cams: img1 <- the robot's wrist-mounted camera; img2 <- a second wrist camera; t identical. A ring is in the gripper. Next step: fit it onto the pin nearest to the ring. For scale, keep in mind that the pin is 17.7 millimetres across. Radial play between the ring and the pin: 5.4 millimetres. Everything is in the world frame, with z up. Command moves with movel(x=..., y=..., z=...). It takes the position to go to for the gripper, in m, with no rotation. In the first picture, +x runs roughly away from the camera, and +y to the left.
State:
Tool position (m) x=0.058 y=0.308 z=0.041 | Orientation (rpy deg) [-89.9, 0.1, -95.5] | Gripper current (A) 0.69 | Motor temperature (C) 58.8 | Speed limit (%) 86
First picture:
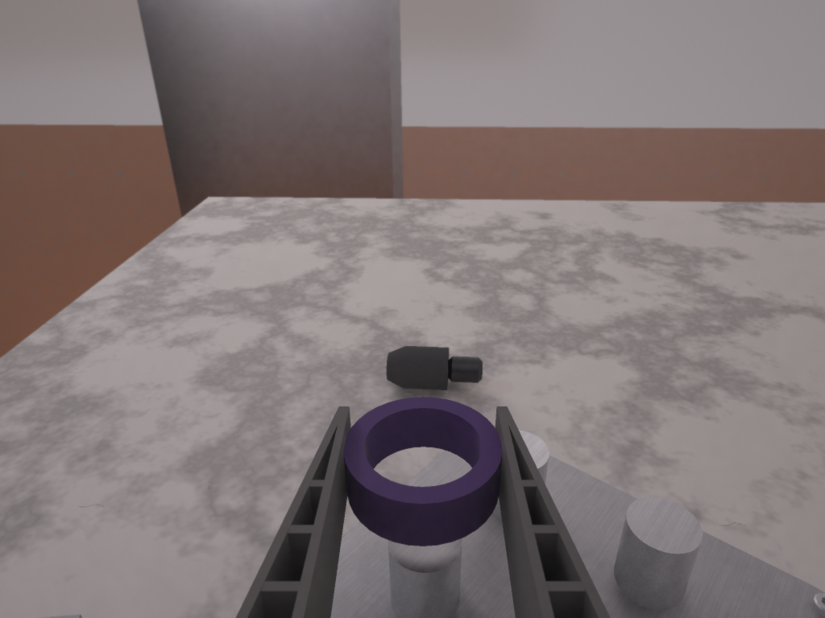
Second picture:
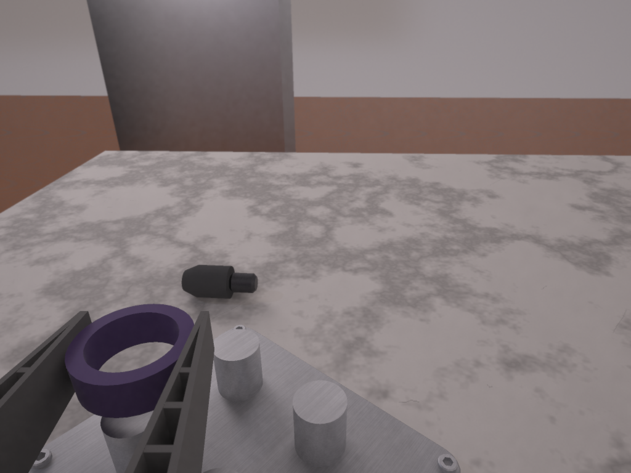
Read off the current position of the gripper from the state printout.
x=0.058 y=0.308 z=0.041
